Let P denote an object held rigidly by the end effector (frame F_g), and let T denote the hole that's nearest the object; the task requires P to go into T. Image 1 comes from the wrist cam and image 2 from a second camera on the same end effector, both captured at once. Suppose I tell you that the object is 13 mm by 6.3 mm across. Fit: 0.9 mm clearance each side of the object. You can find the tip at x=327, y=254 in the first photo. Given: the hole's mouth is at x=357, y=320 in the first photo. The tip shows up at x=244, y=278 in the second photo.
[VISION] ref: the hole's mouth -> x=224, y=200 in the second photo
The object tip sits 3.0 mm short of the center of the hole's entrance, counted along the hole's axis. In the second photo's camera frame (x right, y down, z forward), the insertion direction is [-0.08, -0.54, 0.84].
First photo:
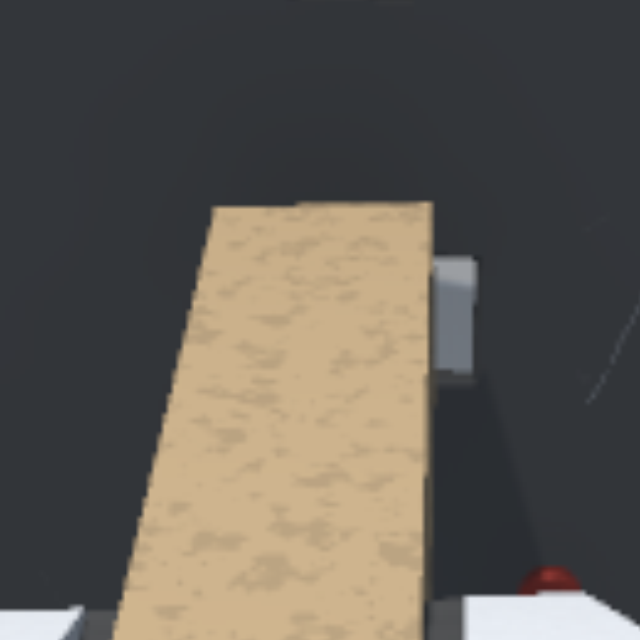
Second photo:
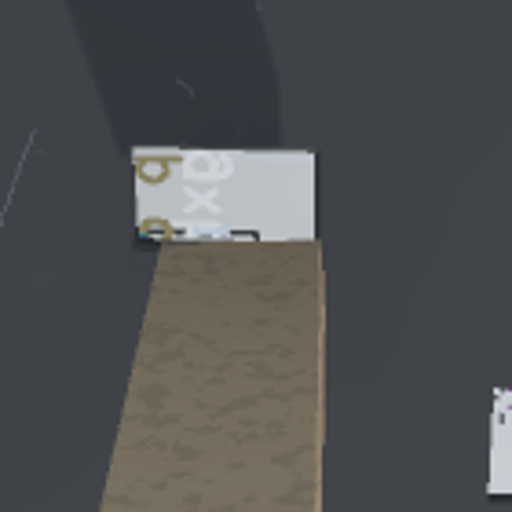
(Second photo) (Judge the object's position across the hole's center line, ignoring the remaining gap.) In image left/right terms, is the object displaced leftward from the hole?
No
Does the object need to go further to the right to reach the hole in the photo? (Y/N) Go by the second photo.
N
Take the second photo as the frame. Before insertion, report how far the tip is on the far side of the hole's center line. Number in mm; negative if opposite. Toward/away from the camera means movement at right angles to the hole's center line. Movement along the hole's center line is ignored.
+5.2
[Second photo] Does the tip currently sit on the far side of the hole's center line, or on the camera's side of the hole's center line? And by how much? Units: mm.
Far side, 5.2 mm
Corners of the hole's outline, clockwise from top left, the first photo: x=236, y=257, x=474, y=262, x=473, y=382, x=242, y=378
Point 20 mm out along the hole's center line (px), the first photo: x=345, y=455
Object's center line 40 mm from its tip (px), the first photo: x=290, y=557
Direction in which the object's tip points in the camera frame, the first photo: [-0.08, -0.54, 0.84]
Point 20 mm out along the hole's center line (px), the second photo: x=210, y=291
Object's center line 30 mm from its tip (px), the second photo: x=225, y=437
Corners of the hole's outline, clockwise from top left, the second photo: x=130, y=149, x=314, y=154, x=315, y=250, x=136, y=245
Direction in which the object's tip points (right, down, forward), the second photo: [-0.08, -0.54, 0.84]
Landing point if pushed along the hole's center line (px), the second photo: x=246, y=264
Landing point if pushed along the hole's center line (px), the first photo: x=329, y=237
